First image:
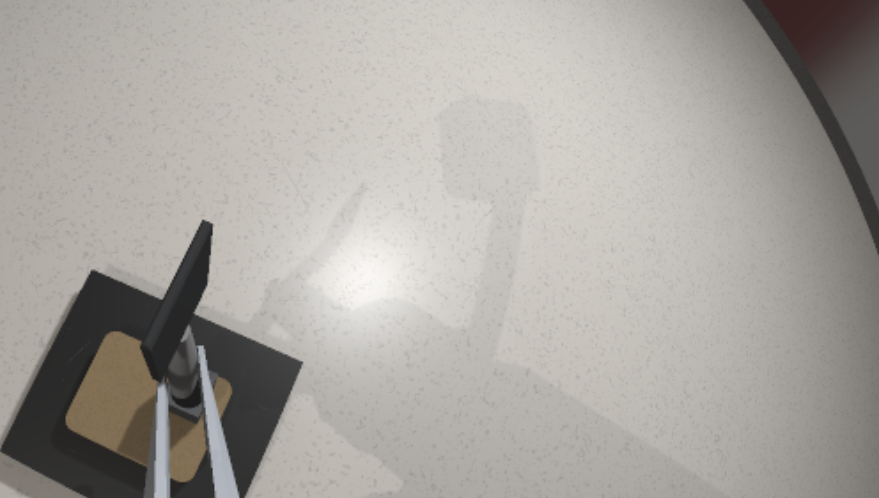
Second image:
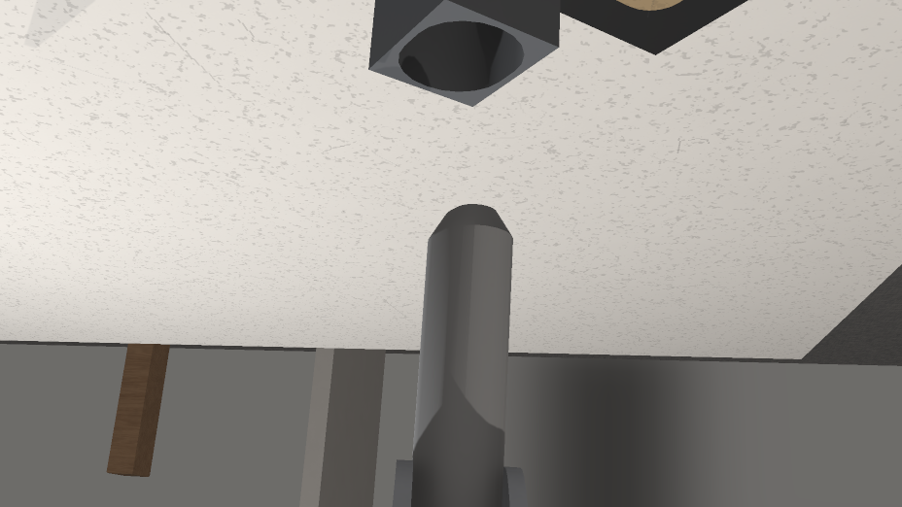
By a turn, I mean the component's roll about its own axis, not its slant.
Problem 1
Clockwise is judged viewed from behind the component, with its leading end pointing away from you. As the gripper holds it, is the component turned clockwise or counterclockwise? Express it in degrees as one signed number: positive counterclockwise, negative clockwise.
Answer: -28

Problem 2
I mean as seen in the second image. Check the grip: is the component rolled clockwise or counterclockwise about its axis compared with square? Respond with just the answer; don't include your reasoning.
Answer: clockwise

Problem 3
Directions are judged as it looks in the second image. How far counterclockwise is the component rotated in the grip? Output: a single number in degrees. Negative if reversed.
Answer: -28

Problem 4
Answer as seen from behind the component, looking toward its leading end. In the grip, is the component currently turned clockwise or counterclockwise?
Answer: clockwise
